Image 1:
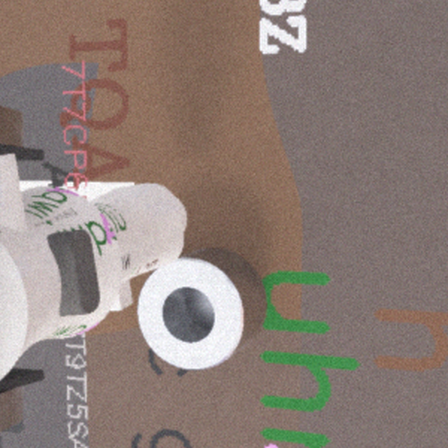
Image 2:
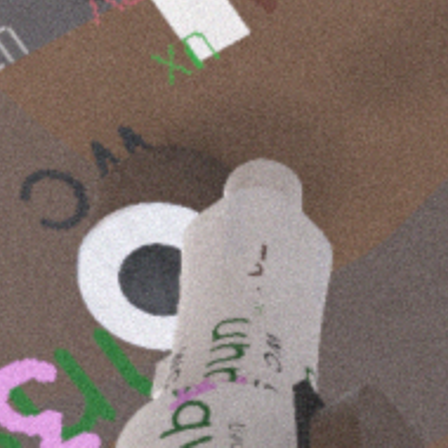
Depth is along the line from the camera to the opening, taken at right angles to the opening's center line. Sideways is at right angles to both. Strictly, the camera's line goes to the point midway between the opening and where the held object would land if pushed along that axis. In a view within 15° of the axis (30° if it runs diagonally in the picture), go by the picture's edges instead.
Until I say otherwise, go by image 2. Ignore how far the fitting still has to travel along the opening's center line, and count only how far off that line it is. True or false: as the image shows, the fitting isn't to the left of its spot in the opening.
True
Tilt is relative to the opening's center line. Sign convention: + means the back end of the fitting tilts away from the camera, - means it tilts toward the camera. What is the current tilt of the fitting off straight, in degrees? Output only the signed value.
+3.1
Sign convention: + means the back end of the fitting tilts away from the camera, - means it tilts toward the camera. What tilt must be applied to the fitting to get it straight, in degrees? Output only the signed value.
-3.1
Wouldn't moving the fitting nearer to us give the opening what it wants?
No
